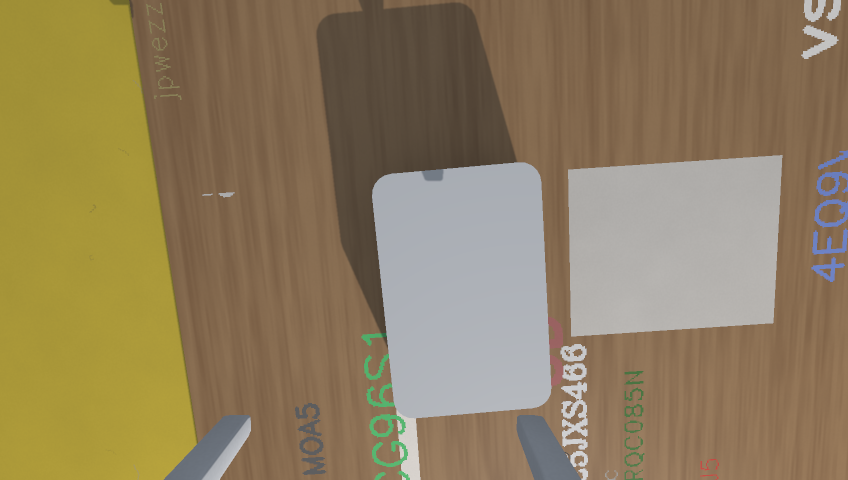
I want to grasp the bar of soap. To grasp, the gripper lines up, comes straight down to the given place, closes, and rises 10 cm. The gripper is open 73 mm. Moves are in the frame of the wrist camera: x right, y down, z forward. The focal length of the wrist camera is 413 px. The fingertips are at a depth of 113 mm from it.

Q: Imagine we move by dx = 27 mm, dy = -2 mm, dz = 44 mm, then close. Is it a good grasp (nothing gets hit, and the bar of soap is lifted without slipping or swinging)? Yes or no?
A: Yes

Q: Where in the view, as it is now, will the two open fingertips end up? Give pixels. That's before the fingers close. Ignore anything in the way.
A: (369, 367) and (561, 367)

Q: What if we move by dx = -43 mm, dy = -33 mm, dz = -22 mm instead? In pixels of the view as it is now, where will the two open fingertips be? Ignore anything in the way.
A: (14, 317) and (345, 318)

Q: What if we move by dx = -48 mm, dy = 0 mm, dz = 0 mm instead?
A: (75, 423) and (342, 423)

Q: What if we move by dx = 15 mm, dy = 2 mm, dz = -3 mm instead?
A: (300, 437) and (573, 437)

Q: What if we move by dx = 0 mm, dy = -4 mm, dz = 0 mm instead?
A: (250, 409) and (516, 410)

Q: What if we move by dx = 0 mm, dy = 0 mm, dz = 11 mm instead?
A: (266, 406) and (508, 407)
